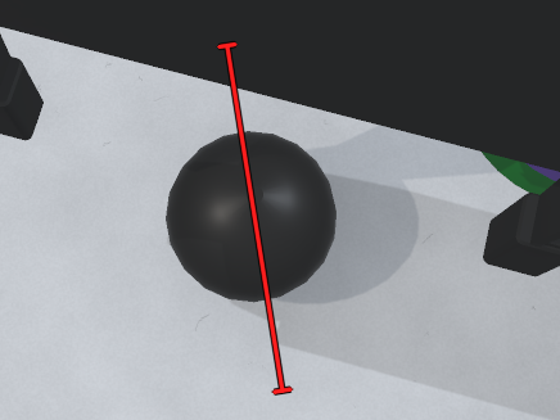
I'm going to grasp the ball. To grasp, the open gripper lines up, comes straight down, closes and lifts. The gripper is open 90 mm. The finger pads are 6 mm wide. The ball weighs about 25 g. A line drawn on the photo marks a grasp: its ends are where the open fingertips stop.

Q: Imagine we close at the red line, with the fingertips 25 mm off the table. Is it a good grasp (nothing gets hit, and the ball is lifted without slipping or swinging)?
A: Yes.
